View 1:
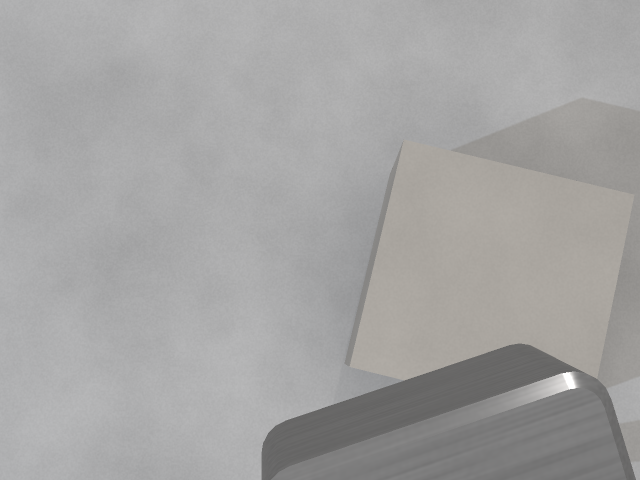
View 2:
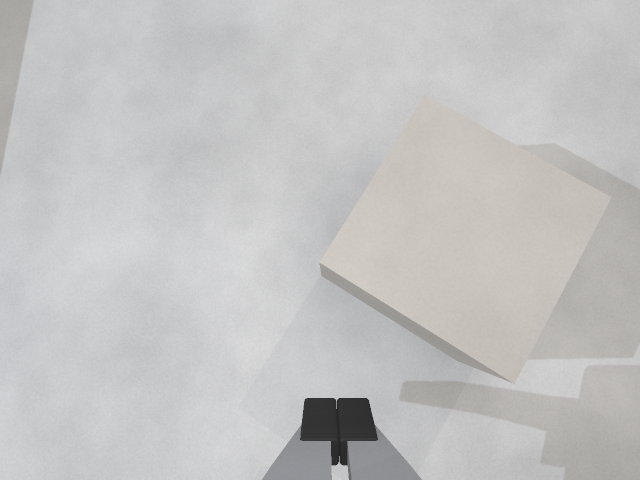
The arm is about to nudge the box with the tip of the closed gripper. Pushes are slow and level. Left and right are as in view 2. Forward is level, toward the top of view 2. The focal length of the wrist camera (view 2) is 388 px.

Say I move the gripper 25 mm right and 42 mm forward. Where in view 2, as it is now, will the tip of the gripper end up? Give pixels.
(403, 289)

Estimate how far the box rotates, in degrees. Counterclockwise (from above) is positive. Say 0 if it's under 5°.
0
